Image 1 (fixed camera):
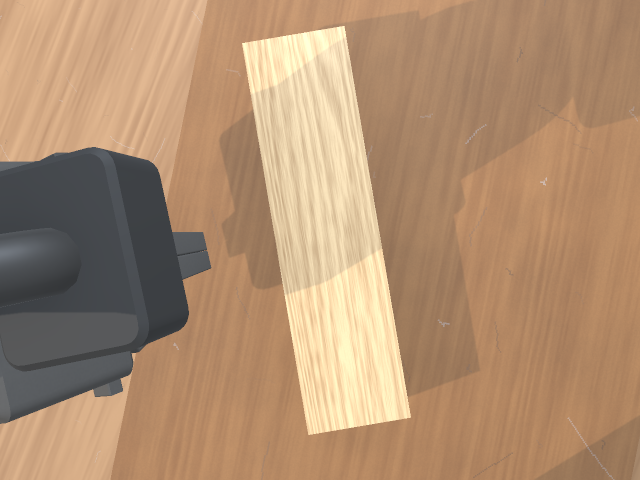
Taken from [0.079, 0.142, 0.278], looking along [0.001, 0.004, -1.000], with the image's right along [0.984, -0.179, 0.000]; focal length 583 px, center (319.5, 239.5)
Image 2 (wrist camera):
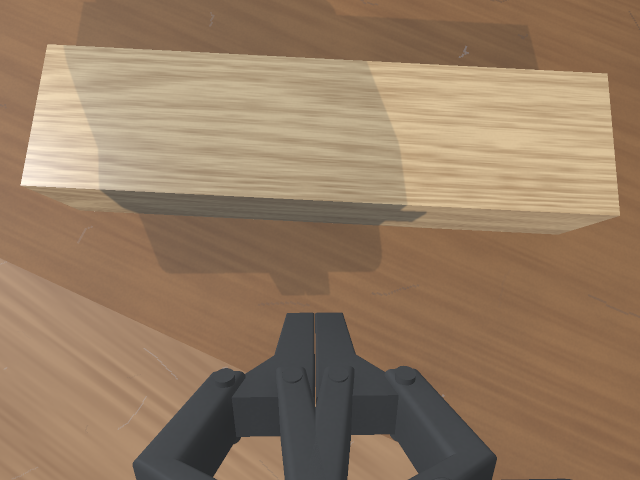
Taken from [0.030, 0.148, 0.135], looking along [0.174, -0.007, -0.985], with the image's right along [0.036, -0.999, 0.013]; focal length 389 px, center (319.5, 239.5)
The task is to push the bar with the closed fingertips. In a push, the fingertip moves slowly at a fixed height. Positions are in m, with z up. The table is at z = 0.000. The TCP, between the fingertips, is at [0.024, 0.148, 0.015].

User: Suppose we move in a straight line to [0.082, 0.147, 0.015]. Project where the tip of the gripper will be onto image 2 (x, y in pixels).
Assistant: [325, 148]

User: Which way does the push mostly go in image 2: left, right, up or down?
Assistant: up

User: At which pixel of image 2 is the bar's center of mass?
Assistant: [323, 147]

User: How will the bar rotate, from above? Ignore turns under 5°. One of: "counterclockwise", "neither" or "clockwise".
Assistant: neither

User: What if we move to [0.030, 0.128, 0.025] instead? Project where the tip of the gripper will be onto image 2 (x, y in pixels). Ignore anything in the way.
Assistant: [385, 310]

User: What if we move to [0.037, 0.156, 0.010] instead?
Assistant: [289, 286]
